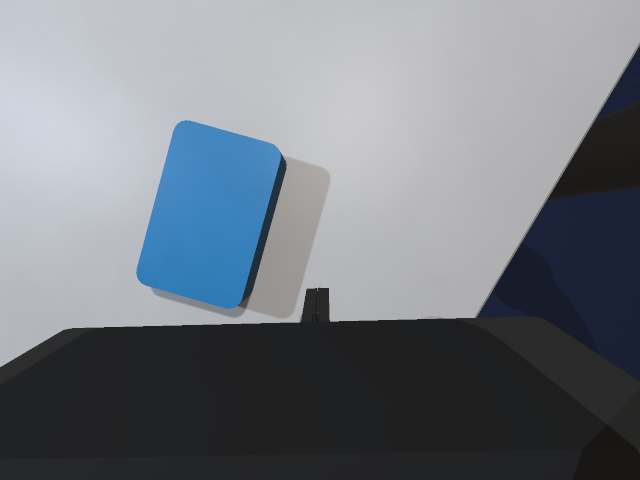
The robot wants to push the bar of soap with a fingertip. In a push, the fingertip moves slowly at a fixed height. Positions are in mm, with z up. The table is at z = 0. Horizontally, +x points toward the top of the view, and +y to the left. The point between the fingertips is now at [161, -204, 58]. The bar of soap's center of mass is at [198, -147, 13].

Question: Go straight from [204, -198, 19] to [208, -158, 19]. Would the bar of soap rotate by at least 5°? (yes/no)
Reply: yes
